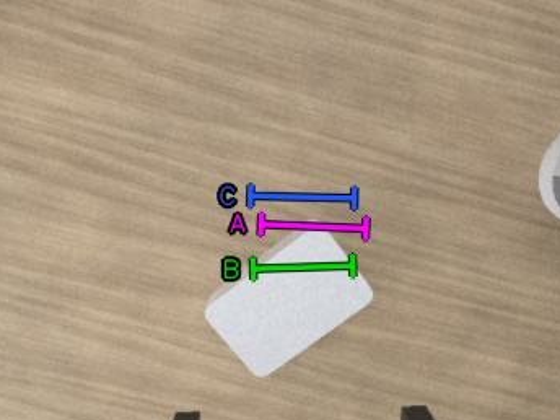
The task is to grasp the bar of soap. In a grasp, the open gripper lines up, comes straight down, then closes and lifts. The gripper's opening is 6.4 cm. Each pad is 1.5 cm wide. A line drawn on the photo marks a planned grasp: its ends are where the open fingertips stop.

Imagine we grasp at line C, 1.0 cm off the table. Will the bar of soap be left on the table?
Yes
